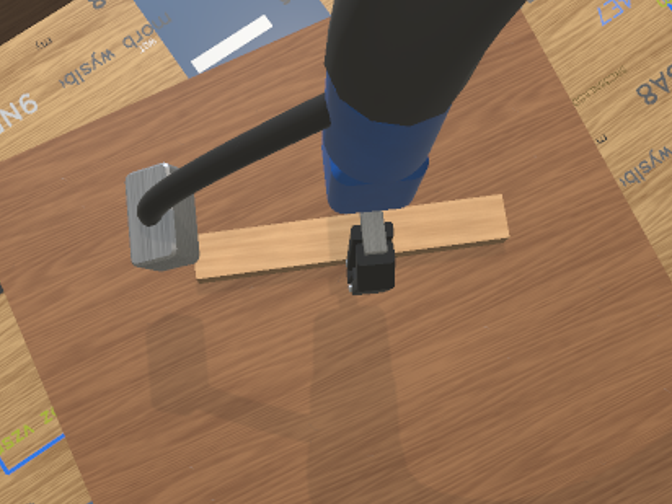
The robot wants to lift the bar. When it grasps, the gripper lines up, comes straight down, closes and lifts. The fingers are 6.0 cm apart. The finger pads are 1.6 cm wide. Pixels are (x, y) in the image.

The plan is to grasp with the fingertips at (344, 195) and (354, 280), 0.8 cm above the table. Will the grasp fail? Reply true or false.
false
